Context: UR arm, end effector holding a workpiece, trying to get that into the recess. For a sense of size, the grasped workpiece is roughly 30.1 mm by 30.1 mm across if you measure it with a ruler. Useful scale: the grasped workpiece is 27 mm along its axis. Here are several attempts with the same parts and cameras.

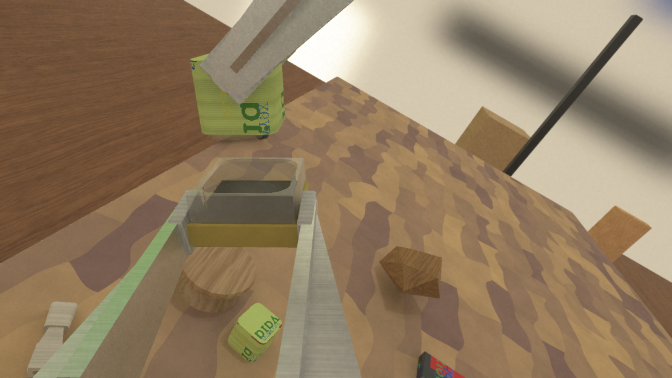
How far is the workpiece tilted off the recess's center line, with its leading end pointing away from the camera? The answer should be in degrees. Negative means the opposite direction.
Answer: 0

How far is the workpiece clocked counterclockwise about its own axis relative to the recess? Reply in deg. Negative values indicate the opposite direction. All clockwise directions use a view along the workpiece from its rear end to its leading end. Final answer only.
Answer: 0

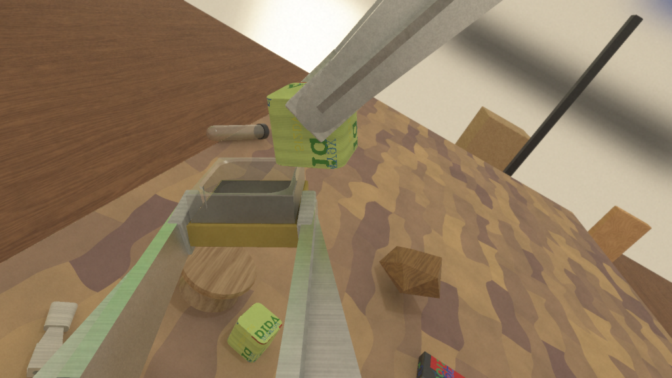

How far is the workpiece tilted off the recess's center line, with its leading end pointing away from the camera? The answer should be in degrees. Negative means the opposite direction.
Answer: 1

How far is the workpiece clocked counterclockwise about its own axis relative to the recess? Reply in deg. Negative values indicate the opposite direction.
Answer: -15

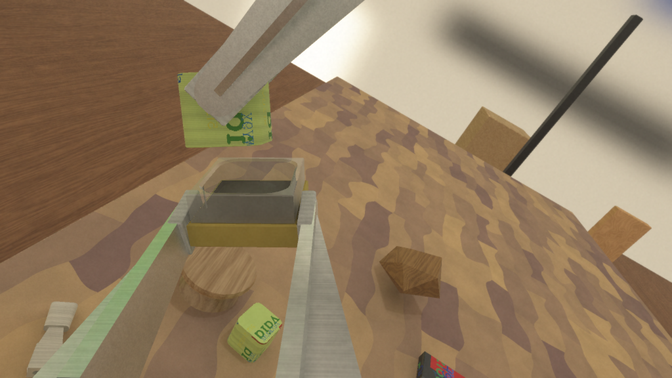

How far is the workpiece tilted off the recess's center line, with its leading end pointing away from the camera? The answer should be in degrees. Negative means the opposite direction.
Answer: -14

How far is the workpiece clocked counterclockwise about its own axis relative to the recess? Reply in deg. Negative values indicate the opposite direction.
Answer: 0

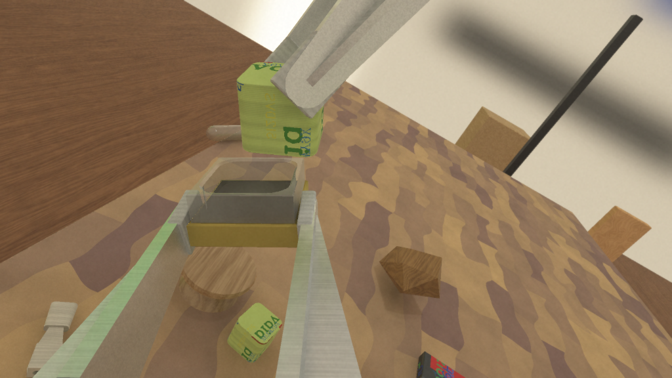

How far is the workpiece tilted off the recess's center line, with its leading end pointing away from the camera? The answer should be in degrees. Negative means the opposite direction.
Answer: 9

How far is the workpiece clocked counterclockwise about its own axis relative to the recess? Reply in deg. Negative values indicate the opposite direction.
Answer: -3

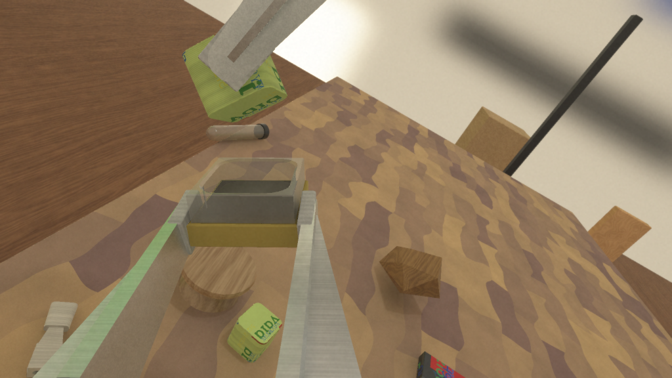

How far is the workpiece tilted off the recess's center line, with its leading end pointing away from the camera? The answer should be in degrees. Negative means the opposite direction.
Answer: -28

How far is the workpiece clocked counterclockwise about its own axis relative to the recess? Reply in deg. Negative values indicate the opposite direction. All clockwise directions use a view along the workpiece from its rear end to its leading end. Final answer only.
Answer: -4
